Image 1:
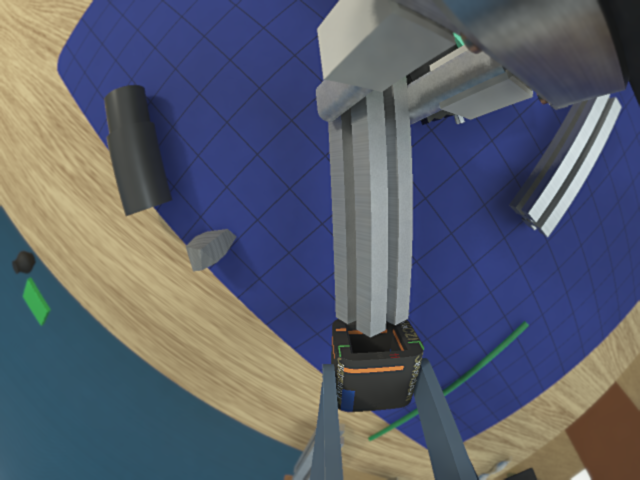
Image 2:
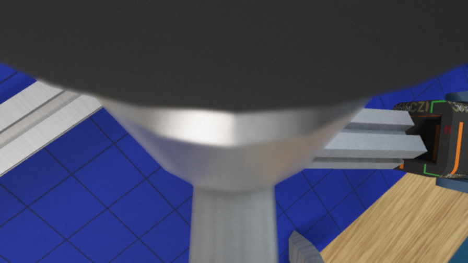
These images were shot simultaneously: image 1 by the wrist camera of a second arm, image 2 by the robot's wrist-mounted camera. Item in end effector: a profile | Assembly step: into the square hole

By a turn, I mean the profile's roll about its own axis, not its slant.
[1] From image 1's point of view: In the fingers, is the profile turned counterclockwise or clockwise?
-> counterclockwise
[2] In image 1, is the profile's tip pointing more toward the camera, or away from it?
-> away
